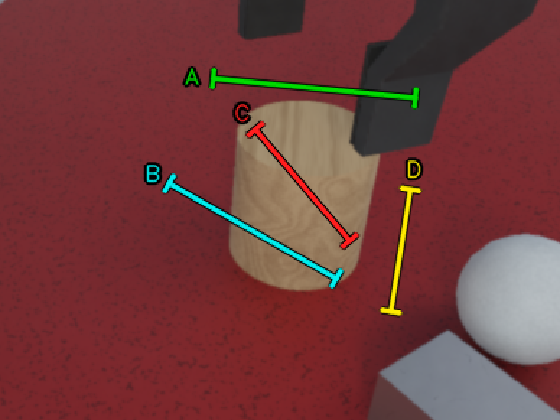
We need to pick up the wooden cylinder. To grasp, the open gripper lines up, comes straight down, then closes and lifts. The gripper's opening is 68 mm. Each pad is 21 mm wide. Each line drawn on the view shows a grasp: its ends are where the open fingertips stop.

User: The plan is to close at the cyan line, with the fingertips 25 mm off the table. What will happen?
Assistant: It slips out as the fingers close.
